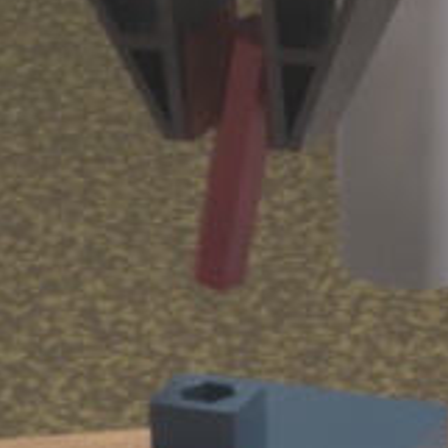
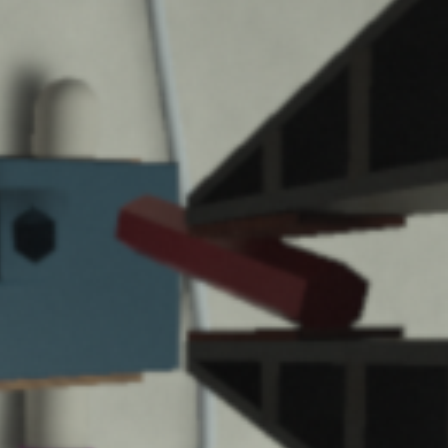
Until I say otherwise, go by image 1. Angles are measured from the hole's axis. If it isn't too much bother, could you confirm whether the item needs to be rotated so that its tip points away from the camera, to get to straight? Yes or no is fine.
No

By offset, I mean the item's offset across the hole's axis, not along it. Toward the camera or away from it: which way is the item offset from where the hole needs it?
Away

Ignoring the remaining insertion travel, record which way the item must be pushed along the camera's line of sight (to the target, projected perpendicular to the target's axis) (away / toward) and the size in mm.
Toward, 5.3 mm

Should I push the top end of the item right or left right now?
Left

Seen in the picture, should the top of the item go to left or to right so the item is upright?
left

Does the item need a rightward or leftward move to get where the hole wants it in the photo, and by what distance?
Leftward, 2.3 mm

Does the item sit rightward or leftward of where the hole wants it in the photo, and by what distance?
Rightward, 2.3 mm

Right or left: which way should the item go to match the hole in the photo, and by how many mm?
Left, 2.3 mm
